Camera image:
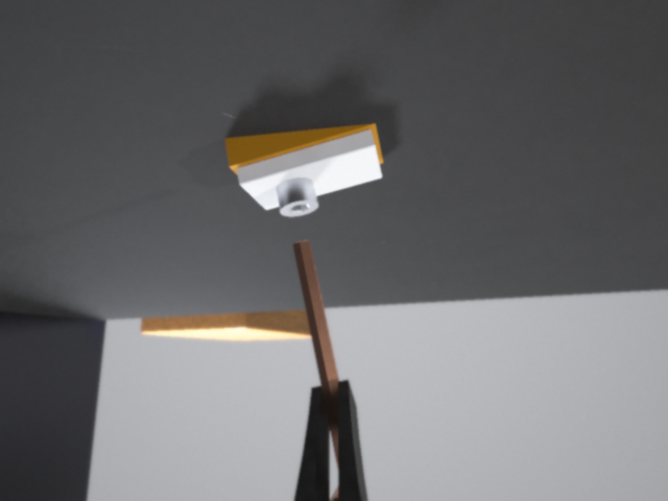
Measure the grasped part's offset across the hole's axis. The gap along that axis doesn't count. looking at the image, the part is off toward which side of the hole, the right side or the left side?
the left side

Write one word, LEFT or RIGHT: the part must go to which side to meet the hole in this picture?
RIGHT

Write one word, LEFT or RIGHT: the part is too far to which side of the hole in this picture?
LEFT
